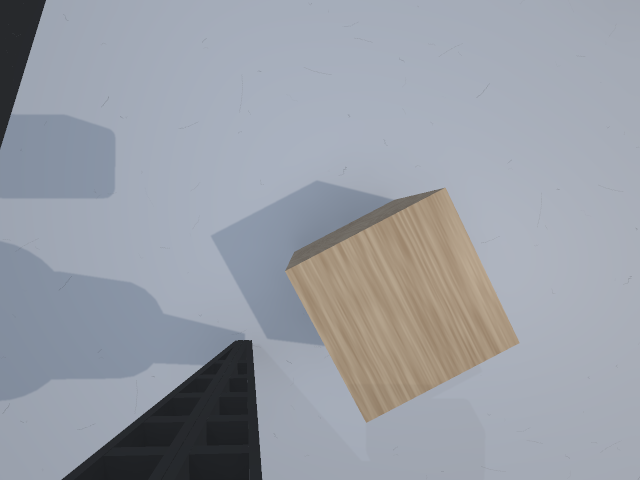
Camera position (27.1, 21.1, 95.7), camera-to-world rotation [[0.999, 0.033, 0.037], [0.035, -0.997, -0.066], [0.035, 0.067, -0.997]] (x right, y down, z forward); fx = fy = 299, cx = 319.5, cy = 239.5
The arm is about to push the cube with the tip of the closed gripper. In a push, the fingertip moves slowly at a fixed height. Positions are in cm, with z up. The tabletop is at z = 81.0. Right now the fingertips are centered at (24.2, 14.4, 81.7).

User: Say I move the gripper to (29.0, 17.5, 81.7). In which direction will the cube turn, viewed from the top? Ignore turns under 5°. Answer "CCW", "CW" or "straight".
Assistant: straight
